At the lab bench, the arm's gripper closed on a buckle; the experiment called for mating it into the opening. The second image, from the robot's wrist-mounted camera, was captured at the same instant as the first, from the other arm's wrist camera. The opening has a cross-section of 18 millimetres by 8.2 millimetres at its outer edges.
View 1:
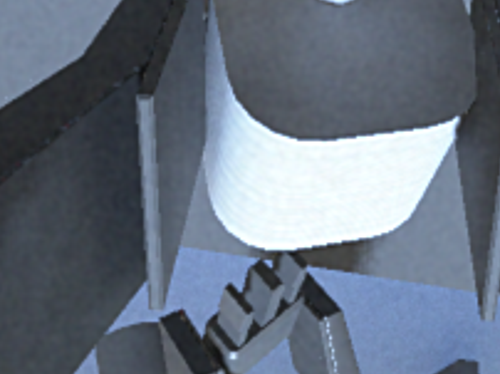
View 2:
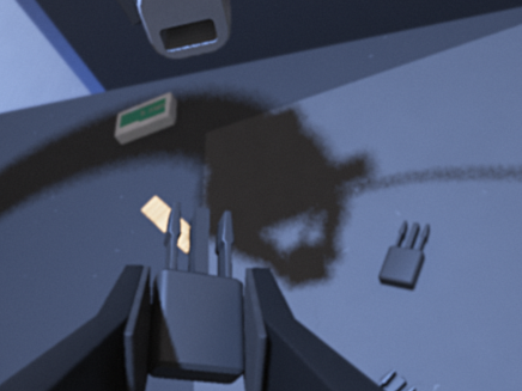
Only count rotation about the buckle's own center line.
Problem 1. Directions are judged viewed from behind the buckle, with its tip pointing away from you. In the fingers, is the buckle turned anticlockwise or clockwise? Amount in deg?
14.7° clockwise
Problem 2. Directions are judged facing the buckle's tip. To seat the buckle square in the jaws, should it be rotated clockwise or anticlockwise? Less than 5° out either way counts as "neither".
Clockwise
